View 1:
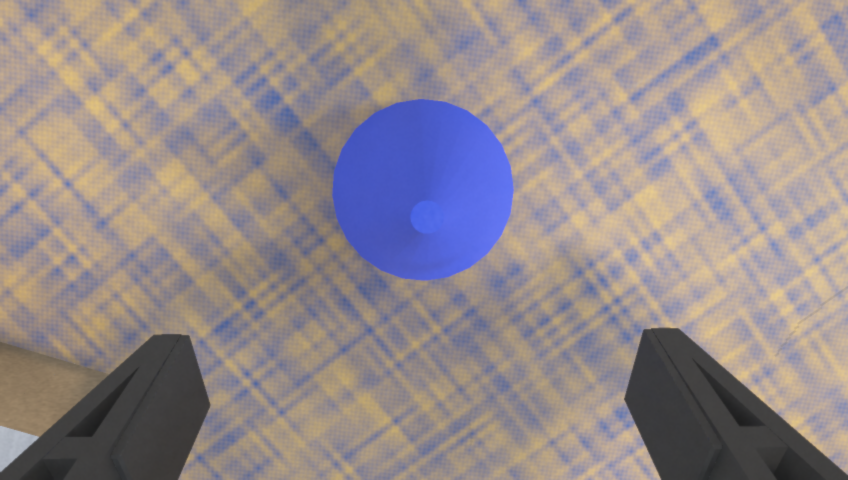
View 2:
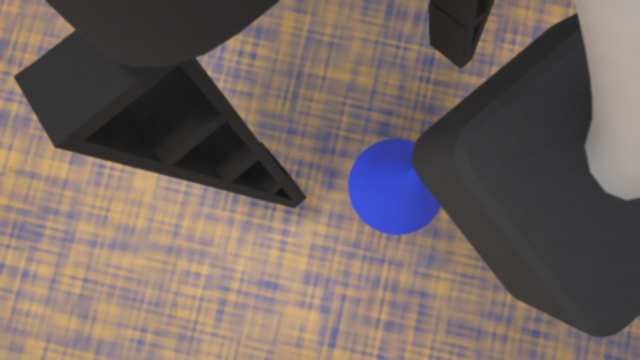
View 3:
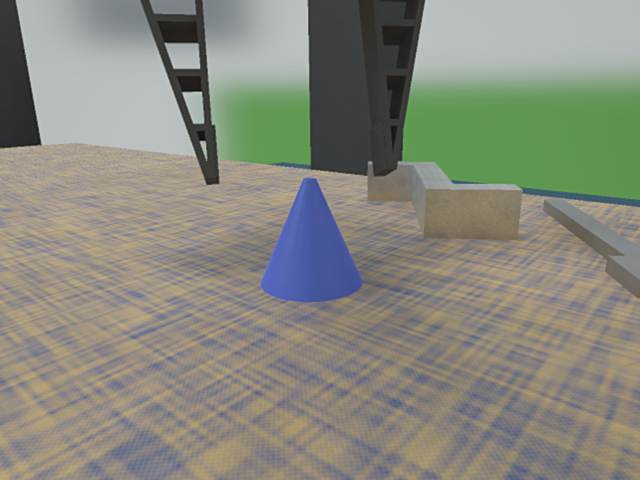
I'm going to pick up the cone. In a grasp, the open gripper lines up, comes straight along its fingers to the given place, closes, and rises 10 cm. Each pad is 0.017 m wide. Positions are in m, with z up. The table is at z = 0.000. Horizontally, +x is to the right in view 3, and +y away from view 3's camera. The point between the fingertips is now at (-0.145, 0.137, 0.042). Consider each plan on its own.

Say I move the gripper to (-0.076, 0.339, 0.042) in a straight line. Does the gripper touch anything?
No.

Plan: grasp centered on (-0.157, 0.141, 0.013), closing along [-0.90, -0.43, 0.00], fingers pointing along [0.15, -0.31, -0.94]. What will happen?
The fingers miss it, and close on air.

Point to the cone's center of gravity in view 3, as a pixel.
(311, 253)
